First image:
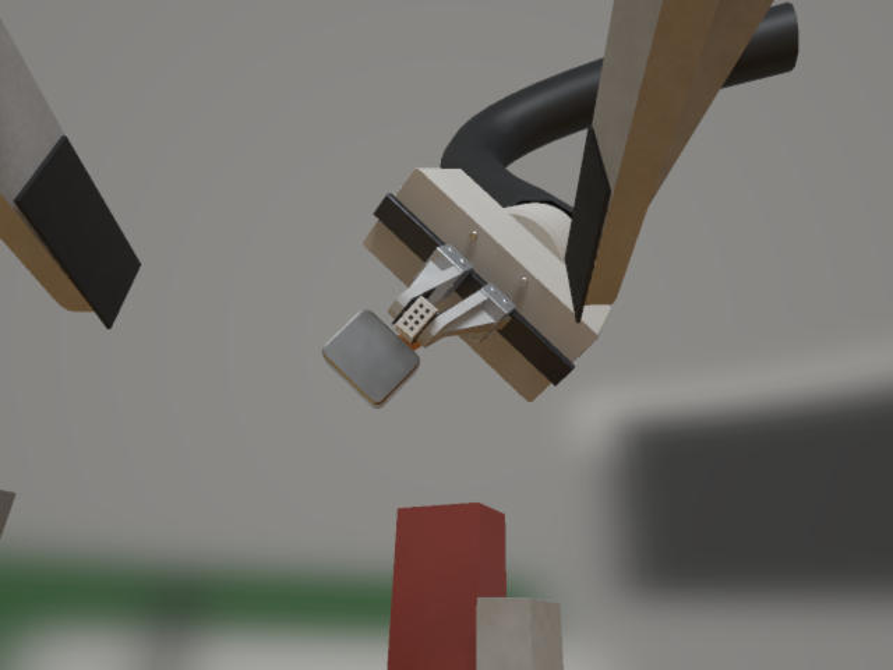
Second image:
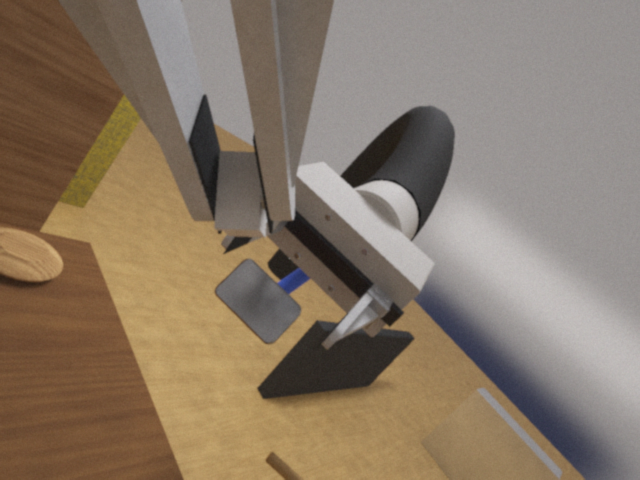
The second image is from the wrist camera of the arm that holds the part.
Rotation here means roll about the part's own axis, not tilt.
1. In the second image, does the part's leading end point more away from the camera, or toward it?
away
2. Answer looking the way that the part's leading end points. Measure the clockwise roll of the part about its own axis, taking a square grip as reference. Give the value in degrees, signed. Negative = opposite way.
+3
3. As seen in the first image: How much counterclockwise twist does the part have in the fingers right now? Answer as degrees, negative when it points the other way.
+3
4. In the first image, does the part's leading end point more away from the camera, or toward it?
toward
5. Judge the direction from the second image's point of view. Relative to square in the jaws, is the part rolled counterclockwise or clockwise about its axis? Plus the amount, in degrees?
3° clockwise
